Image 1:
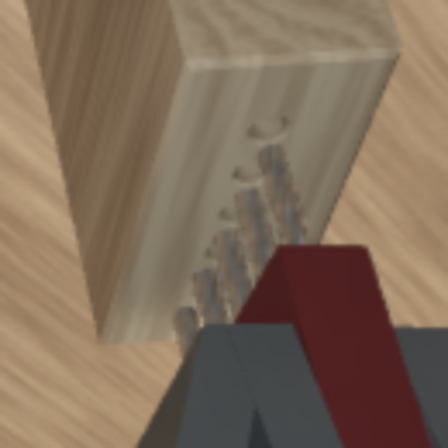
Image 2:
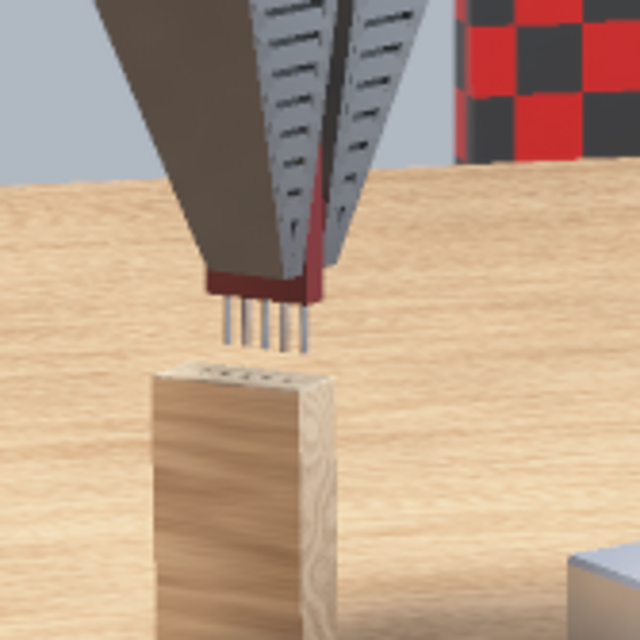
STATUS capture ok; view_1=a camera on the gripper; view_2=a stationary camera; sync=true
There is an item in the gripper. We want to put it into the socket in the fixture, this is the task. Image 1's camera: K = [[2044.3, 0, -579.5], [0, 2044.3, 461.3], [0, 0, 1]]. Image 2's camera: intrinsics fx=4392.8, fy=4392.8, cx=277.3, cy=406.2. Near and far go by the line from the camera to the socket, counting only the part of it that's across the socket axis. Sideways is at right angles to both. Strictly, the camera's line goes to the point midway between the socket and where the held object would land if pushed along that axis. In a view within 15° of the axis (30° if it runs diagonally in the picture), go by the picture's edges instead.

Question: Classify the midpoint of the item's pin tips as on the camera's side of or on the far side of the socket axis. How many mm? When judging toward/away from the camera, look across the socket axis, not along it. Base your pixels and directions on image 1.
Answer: camera's side, 3 mm

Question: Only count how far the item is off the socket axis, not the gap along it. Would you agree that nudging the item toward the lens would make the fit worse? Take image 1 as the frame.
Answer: Yes

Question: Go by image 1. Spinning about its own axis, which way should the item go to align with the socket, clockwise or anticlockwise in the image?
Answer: It should go anticlockwise.
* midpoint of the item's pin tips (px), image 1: (225, 237)
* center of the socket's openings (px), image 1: (238, 214)
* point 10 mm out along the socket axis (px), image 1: (277, 353)
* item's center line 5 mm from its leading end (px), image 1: (244, 309)
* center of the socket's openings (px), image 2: (242, 375)
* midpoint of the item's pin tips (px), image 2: (265, 348)
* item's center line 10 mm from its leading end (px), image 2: (264, 282)
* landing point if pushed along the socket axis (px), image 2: (266, 374)
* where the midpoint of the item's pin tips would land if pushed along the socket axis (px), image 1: (210, 185)

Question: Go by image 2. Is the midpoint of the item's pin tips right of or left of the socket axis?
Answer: right

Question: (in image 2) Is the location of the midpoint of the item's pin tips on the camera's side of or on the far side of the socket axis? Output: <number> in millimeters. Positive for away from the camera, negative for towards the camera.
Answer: 1
